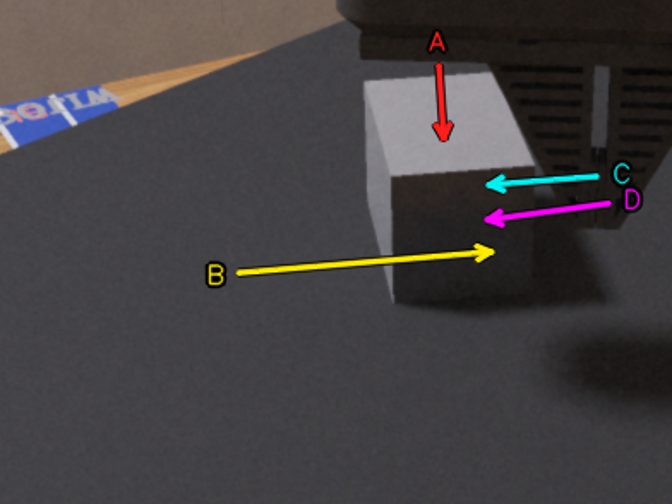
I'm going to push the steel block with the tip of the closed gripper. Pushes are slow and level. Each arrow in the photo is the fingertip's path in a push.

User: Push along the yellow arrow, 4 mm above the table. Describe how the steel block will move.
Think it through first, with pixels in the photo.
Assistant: The push goes from (238, 272) to (490, 251).
In the photo, it goes mostly right.
The center of mass is at (445, 183). Projected to the push's height, it's at (445, 230).
The push's line passes below the center of mass.
Pushing right, below the center of mass, turns it counterclockwise.
Answer: It slides, and turns counterclockwise by about 60° (seen from above).
